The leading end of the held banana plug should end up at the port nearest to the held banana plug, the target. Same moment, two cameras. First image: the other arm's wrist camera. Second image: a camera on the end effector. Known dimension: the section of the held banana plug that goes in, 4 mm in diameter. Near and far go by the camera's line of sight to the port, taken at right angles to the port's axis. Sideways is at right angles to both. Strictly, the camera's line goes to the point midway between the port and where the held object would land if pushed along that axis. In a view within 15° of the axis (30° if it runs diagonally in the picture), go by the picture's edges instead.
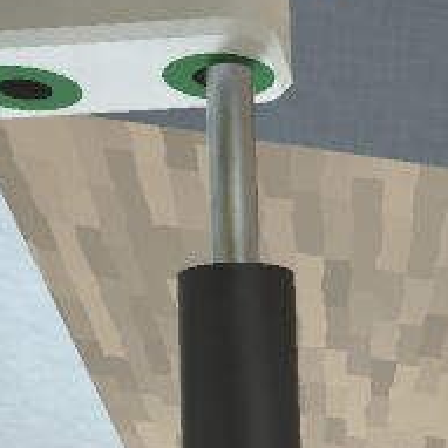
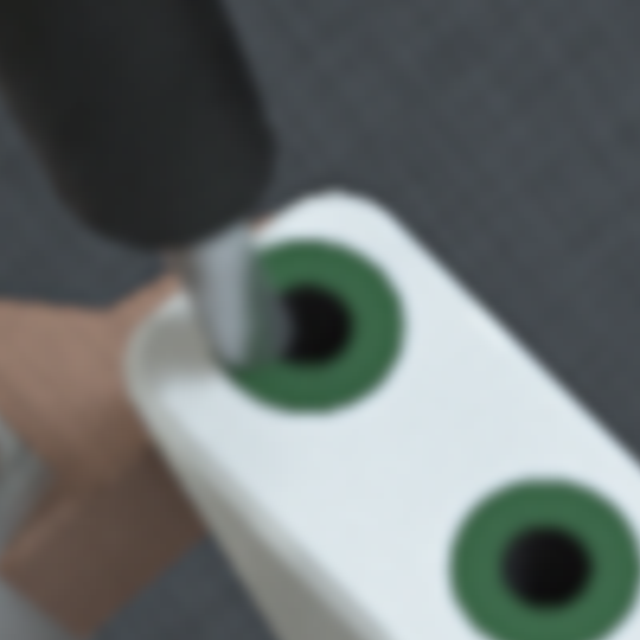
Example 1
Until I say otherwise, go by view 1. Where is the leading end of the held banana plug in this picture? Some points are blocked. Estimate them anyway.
(229, 66)
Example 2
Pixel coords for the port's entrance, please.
(219, 77)
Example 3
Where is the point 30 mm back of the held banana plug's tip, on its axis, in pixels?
(241, 419)
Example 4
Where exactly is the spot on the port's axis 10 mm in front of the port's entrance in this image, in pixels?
(223, 188)
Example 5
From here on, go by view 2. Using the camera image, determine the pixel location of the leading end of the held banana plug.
(251, 335)
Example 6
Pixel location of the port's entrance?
(308, 326)
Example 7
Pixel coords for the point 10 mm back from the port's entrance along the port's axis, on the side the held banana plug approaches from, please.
(266, 229)
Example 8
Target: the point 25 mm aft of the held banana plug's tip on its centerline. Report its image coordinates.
(118, 60)
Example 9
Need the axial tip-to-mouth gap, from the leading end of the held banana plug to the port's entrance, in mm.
0.2 mm
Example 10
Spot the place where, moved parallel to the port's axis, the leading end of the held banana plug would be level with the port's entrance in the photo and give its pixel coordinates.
(251, 336)
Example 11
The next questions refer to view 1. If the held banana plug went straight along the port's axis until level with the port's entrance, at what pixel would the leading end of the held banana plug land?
(229, 64)
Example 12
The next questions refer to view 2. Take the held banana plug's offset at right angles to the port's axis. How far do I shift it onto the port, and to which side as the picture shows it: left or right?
2.7 mm to the right
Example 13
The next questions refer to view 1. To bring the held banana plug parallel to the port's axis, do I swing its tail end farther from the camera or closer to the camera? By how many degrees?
0.0 deg
